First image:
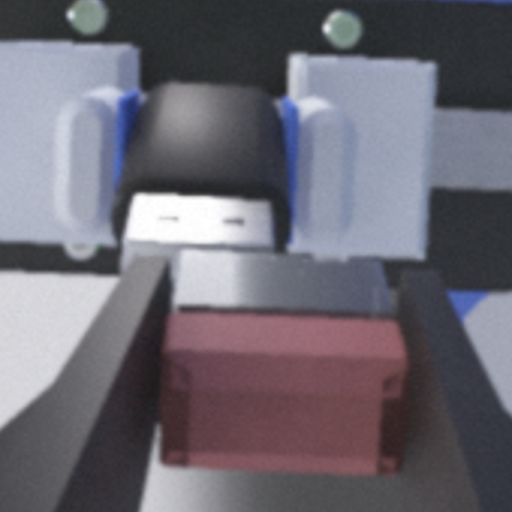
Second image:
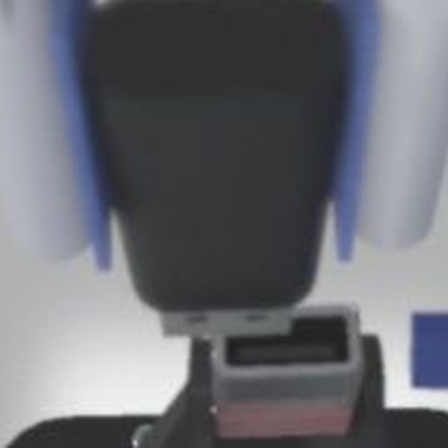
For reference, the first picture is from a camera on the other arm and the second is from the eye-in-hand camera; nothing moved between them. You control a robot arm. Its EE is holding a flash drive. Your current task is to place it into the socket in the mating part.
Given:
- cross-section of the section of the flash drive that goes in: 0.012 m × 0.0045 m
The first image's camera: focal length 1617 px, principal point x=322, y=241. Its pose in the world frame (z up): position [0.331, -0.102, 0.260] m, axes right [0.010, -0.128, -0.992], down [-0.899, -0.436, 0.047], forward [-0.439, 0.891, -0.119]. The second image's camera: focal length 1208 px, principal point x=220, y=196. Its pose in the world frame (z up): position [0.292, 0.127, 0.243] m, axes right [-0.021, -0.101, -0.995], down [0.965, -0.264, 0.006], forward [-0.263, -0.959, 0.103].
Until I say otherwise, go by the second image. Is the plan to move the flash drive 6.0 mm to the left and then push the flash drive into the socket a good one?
No. That move goes the wrong way. Swing the flash drive's tail end 3° further from the camera, pivoting on its tip. Move the flash drive 6.0 mm to the right. Then slide it straight in.

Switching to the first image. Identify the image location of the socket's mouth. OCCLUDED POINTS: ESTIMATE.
x=275, y=304

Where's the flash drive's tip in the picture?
x=197, y=268

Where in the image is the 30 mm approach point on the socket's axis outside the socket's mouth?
x=268, y=205

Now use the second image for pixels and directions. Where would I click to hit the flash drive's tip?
x=225, y=313

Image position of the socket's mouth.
x=286, y=341

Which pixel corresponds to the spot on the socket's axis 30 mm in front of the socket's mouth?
x=298, y=216

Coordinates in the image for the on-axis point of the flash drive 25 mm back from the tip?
x=222, y=212

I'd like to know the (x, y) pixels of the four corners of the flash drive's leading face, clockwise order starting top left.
x=162, y=293, x=287, y=288, x=290, y=334, x=162, y=338

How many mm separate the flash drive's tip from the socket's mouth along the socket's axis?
8.7 mm

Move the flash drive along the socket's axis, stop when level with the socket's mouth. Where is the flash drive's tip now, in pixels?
x=226, y=343

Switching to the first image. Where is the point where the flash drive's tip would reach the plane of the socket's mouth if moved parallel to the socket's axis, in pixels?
x=194, y=301

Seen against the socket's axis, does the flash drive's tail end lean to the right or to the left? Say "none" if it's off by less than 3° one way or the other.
none

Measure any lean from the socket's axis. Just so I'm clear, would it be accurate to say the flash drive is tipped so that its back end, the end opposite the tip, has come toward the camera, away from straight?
Yes

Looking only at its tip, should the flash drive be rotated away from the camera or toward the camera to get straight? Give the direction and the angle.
Toward the camera, 3°
